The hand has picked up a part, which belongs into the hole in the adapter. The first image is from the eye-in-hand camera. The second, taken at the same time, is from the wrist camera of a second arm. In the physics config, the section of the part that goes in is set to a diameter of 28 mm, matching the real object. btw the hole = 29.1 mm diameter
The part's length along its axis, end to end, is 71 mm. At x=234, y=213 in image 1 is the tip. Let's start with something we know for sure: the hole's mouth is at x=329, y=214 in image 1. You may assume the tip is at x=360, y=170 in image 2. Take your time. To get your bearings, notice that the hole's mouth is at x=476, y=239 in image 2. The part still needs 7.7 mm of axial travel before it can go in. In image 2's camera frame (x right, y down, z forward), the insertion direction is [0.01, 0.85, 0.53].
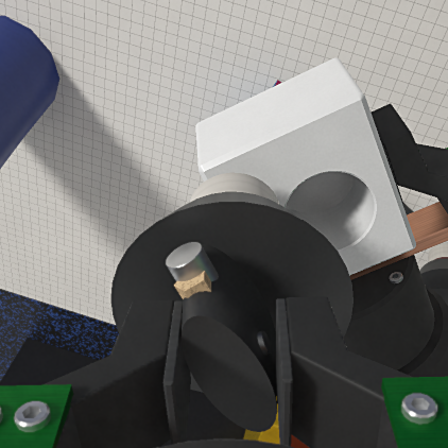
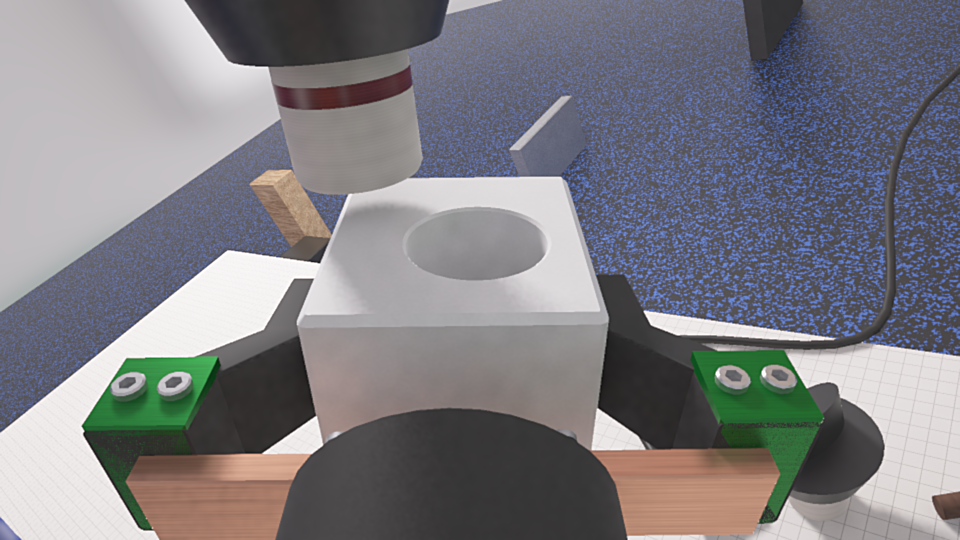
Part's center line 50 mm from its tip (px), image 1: x=232, y=316
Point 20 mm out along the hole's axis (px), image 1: x=342, y=247
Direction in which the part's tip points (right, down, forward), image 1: [-0.01, -0.58, 0.82]
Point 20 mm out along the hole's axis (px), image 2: x=475, y=146
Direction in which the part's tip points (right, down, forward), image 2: [0.08, 0.86, 0.50]
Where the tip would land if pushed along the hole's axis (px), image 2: x=364, y=201
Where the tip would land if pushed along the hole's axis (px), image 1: x=232, y=201
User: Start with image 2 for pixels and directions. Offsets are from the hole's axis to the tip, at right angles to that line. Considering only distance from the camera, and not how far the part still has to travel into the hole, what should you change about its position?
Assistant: Move it closer to the camera
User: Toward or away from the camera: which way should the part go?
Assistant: Toward the camera
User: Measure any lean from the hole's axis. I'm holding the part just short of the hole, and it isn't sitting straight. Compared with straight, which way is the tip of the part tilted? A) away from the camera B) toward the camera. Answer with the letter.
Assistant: B
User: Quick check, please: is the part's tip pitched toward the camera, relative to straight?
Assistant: Yes
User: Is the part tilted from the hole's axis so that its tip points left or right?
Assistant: Right
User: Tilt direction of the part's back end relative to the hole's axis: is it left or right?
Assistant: Left
